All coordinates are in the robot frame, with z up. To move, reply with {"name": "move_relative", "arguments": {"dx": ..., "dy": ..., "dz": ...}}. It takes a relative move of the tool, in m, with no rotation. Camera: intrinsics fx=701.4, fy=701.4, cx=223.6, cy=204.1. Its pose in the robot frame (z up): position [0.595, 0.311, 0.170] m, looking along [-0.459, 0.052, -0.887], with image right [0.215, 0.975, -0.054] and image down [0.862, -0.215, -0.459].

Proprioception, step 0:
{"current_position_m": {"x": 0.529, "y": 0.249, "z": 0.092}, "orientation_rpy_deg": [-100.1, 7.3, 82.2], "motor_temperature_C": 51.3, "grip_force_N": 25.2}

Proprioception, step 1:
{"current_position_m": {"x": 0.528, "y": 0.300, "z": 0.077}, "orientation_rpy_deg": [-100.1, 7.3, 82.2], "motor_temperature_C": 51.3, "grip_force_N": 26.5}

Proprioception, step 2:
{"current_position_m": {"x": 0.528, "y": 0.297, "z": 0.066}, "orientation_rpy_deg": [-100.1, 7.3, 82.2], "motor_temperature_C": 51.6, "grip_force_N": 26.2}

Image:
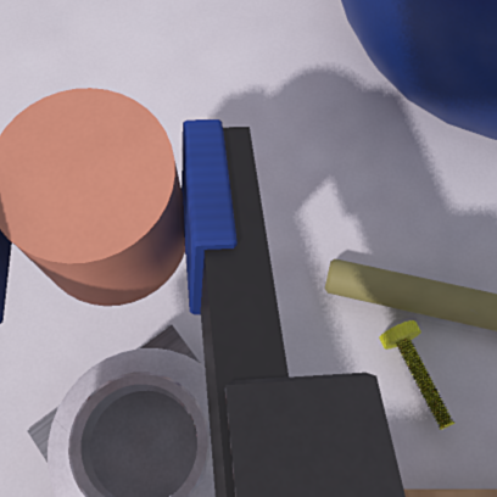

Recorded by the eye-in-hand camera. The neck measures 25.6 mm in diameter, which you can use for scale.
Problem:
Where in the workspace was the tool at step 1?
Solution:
{"x": 0.528, "y": 0.300, "z": 0.077}
